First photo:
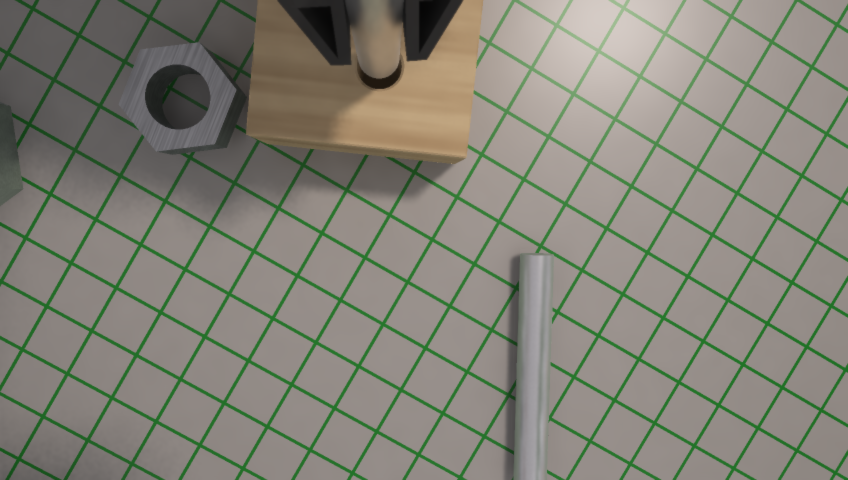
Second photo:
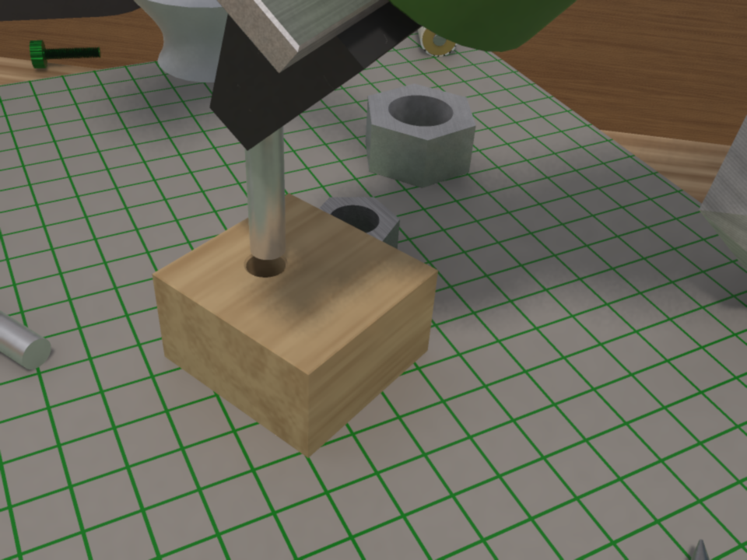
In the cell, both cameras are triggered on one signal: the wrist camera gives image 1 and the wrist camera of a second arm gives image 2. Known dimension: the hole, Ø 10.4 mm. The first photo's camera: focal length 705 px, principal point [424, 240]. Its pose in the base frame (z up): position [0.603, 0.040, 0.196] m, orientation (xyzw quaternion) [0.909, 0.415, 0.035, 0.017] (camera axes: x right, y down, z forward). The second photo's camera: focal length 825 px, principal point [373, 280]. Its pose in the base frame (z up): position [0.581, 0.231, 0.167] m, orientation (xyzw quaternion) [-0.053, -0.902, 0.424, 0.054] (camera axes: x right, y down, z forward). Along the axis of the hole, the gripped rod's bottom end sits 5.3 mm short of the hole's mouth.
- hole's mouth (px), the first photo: [379, 66]
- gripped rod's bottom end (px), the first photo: [378, 57]
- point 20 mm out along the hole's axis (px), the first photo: [377, 47]
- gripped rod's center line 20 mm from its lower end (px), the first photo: [377, 37]
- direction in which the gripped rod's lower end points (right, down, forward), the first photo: [-0.05, -0.06, 1.00]
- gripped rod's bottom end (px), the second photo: [268, 248]
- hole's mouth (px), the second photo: [265, 263]
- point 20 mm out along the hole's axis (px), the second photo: [263, 200]
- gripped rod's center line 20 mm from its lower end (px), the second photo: [265, 184]
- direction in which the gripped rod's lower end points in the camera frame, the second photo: [-0.05, 0.77, 0.63]
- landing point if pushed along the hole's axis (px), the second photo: [268, 264]
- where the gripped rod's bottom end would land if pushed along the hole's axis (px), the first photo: [379, 62]
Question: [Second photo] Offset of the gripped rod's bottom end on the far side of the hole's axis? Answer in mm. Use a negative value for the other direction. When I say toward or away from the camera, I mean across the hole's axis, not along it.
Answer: -0.5
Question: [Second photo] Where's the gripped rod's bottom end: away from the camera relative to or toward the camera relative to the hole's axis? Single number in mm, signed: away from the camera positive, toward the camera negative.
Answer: -0.5
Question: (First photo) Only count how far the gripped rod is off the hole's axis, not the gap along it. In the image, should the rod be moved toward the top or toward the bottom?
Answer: Bottom
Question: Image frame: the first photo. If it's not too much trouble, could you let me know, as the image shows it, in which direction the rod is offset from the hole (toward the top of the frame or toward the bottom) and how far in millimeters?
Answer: Toward the top of the frame, 0.9 mm
